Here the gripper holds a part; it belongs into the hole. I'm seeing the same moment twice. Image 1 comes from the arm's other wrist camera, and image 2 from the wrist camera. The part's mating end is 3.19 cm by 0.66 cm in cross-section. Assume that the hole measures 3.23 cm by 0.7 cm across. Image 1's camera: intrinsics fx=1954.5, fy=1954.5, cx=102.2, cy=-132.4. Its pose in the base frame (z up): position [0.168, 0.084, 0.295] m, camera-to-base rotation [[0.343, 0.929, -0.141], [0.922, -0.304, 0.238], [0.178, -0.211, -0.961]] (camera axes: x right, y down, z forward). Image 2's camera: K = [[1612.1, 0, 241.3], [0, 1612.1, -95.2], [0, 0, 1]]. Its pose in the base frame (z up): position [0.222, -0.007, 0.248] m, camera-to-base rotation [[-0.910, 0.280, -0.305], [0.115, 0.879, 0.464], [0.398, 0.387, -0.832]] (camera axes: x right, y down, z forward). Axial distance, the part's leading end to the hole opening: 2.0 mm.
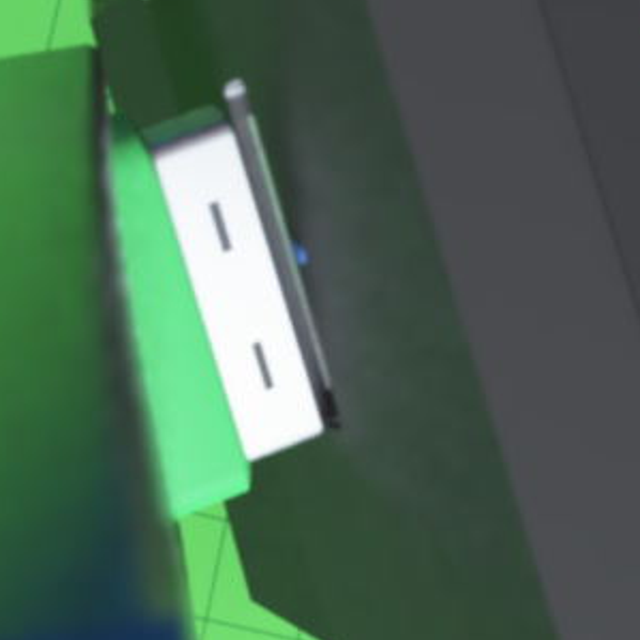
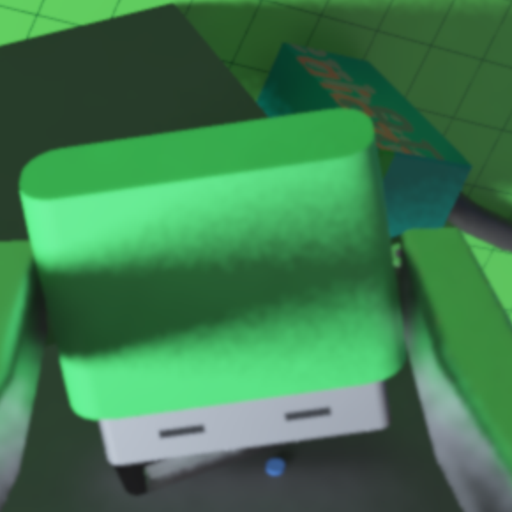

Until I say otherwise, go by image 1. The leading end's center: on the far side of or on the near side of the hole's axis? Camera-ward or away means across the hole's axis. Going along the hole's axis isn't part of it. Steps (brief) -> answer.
Image 1: leading end at (268, 268), hole at (281, 253)
Image 2: leading end at (249, 427), hole at (252, 430)
Let g be the gap along the axis, d the offset away from image 1's camera, and s the offset downward in image 1
s ≈ 1.0 mm
In image 1 it looks 1.6 mm out along the axis: 0.97 g + 0.26 d = 1.6
In image 2 it looks 0.3 mm out along the axis: 0.72 g + 0.63 d - 0.29 s = 0.3
Solving: g = 2.0 mm, d = -1.4 mm
Answer: Near side

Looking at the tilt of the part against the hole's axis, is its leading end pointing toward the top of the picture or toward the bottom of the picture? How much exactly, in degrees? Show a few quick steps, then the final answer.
Leading end at (268, 268)
10 mm back along its center line: (166, 308)
If it were straight, that would be at (164, 299)
The difference has a component of 8.7 px toward the bottom of the picture
At about 11.42 px/mm, that's 8.7 / 11.42 = 0.8 mm
Its rear end leans asin(0.8 / 10) = 5° that way, so its leading end points toward the top of the picture
Answer: Up, 5 degrees

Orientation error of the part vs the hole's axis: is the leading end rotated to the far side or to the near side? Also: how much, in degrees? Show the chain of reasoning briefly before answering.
Leading end at (268, 268)
10 mm back along its center line: (166, 308)
If it were straight, that would be at (164, 299)
The difference has a component of 2.1 px to the far side
At about 2.23 px/mm, that's 2.1 / 2.23 = 0.9 mm
Its rear end leans asin(0.9 / 10) = 5° that way, so its leading end points to the near side
Answer: Near side, 5 degrees

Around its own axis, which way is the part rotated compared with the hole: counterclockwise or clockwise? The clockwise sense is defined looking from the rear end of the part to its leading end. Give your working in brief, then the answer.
Across its leading end, its midline runs from (220, 110) to (314, 420)
Matched to the hole, that would run from (206, 103) to (332, 439)
So it's rolled about 22° clockwise
Answer: Clockwise

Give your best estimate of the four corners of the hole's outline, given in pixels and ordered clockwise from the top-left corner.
(223, 86), (241, 78), (343, 431), (321, 426)

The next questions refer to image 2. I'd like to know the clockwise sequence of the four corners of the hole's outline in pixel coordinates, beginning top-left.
(108, 456), (364, 367), (392, 405), (129, 499)

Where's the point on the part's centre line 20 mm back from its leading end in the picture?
(220, 282)

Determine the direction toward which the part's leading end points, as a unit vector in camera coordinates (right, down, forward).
[0.15, 0.91, 0.39]

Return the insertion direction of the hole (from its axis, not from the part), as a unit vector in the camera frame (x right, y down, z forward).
[0.04, 0.90, 0.44]

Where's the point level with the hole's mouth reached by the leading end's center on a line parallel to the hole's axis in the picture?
(249, 441)

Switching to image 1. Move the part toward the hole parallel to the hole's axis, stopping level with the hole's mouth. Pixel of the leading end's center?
(288, 262)
